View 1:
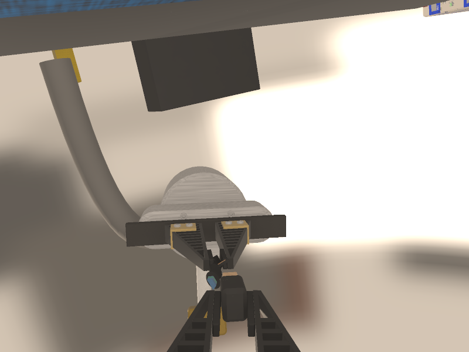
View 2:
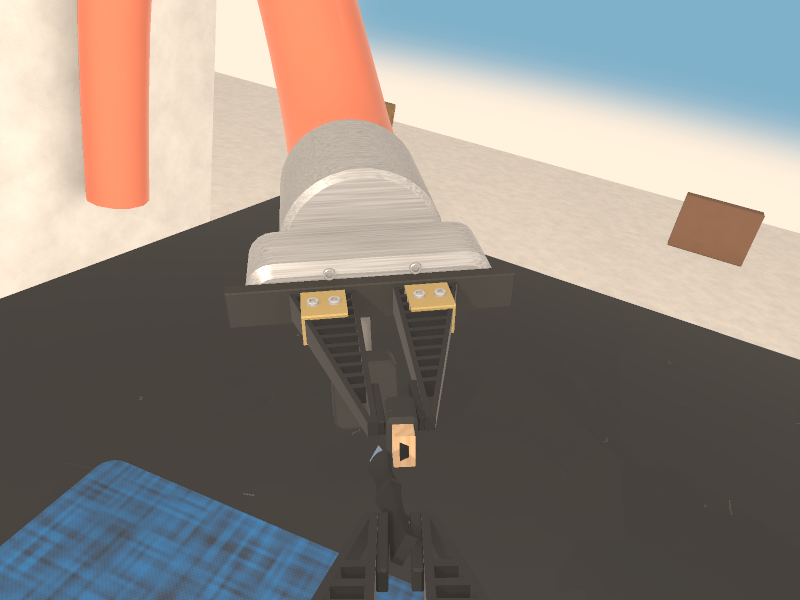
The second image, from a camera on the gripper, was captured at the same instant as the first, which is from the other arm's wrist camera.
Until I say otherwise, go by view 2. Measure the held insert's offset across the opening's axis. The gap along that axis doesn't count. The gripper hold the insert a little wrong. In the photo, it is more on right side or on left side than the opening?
Left side

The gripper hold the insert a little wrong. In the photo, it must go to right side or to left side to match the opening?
Right side

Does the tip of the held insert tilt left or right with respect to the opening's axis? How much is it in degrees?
Left, 6°

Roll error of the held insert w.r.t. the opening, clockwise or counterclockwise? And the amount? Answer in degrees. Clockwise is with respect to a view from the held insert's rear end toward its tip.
Clockwise, 30°

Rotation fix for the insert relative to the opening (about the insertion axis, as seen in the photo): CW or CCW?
CCW
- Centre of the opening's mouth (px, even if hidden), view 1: (230, 283)
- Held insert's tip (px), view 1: (212, 283)
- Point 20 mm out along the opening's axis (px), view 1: (226, 268)
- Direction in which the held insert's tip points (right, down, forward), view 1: [-0.01, -0.01, -1.00]
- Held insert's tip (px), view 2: (377, 454)
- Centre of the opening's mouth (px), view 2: (404, 451)
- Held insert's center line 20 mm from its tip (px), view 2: (387, 489)
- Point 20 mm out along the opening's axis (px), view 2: (409, 493)
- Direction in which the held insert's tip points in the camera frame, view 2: [-0.16, -0.20, 0.97]
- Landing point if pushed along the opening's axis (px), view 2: (377, 452)
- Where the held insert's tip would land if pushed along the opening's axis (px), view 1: (212, 284)
